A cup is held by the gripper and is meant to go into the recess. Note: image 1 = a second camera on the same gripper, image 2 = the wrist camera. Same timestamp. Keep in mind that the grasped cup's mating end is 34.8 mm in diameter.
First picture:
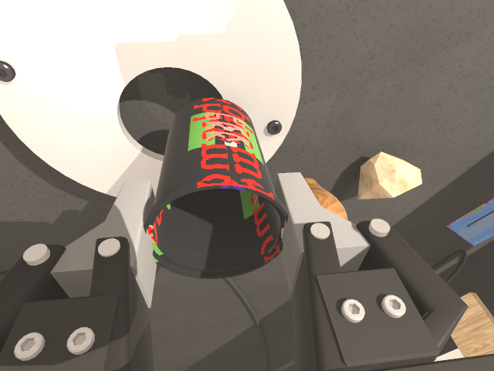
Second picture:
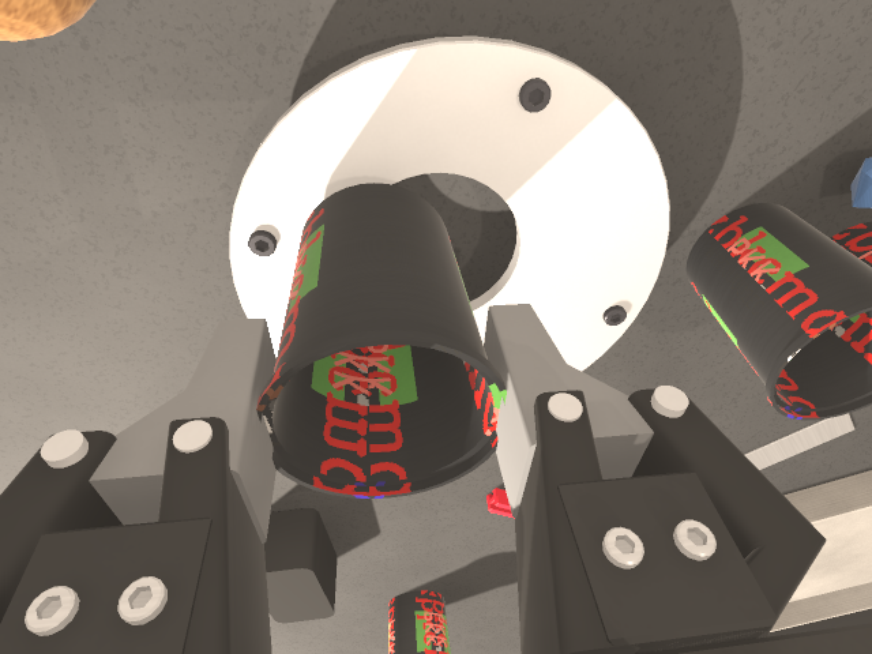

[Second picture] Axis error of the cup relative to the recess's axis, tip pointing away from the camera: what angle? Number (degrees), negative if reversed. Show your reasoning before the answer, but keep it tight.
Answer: If it were straight, the cup would be seen about 32° from end-on
It's seen about 34° from end-on
Its tail end leans 34 - 32 = 2° further from the camera, so its tip points nearer to the camera
So: -2
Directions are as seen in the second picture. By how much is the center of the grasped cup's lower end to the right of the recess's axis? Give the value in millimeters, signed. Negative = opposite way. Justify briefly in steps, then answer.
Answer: Tip at (376,251), recess at (435,254)
Gap along the axis ≈ 5.9 mm
Pushed straight in, it lands at (376,238)
Its miss has a component of 57.7 px to the left
Scale that way ≈ 4.0 px/mm
Offset = 57.7 / 4.0 = 14.4 mm
So: -14.4
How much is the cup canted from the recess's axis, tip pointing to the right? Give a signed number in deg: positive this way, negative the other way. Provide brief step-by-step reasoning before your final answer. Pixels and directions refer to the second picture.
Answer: Tip at (376,251)
50 mm back along its center line: (386,420)
If it were straight, that would be at (377,415)
The difference has a component of 7.5 px to the right
At about 6.14 px/mm, that's 7.5 / 6.14 = 1.2 mm
Its tail end leans asin(1.2 / 50) = 1° that way, so its tip points to the left
So: -1
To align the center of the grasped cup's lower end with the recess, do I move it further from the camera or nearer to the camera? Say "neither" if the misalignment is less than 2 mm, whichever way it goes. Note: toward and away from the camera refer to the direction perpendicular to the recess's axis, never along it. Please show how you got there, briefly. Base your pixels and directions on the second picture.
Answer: The second picture: tip at (376,251), recess at (435,254)
The first picture: tip at (212,137), recess at (175,121)
Let g be the gap along the axis, d the offset away from the second picture's camera, and s the offset to the right in the second picture
s ≈ -14.4 mm
In the second picture it looks -3.2 mm out along the axis: 0.54 g + 0.84 d + 0.08 s = -3.2
In the first picture it looks 5.0 mm out along the axis: 0.52 g - 0.83 d + 0.22 s = 5.0
Solving: g = 5.8 mm, d = -6.2 mm
So: Further
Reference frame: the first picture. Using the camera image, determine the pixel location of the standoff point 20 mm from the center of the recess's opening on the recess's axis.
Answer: (173,150)
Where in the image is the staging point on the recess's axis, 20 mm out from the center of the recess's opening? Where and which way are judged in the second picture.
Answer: (443,302)
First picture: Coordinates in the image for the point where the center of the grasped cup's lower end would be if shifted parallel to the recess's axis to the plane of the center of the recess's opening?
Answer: (212,129)
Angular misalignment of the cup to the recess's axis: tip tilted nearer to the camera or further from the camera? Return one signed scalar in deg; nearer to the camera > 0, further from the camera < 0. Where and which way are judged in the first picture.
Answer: -1
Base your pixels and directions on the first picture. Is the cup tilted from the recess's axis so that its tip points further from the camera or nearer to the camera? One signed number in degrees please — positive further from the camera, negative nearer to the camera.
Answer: 1
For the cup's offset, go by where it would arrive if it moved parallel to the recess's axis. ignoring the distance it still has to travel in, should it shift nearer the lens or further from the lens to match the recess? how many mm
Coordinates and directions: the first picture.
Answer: nearer the lens, 4.1 mm
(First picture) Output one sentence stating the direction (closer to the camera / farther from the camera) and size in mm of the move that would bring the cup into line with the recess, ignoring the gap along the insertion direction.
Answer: Move it 4.1 mm closer to the camera.
